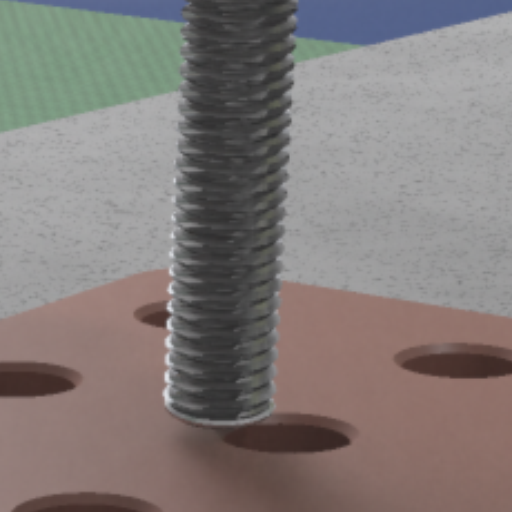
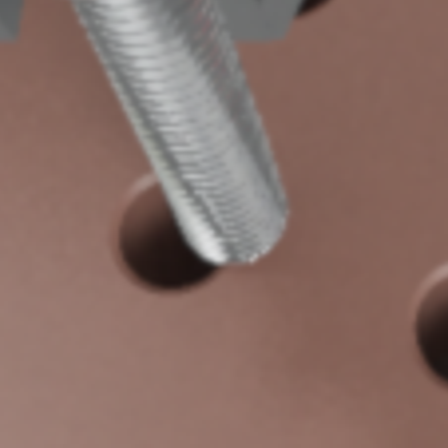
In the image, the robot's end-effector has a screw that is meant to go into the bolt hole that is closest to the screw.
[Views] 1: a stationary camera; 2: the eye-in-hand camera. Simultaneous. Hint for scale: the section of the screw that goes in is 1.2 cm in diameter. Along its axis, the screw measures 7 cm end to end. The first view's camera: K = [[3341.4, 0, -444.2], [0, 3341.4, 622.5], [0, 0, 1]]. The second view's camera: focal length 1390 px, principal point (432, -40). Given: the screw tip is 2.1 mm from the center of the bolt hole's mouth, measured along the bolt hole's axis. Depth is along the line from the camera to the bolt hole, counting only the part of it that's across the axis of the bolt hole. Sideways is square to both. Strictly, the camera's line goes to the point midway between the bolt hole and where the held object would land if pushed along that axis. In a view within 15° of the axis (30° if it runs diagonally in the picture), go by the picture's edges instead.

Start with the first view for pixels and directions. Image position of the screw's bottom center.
(218, 409)
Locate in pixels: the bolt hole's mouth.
(287, 432)
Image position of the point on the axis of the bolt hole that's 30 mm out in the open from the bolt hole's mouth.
(296, 156)
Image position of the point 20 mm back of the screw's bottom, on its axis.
(227, 234)
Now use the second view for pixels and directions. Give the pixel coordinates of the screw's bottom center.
(237, 217)
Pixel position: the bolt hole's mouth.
(175, 229)
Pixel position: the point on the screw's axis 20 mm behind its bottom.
(203, 135)
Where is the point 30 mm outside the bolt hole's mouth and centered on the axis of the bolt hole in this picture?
(124, 134)
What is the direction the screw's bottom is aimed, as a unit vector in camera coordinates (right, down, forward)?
[0.05, 0.57, 0.82]
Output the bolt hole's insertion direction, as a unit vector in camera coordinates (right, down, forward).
[0.00, 0.47, 0.88]
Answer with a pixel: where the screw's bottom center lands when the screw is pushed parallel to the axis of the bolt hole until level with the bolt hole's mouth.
(239, 222)
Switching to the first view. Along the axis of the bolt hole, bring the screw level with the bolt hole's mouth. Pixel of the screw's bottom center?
(218, 428)
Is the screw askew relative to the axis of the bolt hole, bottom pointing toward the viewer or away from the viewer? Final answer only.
away
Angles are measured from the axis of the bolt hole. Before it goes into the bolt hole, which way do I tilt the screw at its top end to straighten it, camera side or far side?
Far side
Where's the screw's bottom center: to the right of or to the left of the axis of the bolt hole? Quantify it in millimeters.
7.2 mm left
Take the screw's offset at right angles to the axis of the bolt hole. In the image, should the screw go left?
No
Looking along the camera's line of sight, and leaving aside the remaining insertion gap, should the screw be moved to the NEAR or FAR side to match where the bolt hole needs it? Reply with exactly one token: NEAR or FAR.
NEAR
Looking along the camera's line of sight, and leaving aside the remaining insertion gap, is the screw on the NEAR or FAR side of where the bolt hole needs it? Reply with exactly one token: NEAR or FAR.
FAR
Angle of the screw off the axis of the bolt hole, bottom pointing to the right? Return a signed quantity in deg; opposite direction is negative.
-1
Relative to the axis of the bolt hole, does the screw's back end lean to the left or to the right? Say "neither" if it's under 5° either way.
neither
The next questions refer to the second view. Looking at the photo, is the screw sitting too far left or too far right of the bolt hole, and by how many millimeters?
Too far right, 6.8 mm
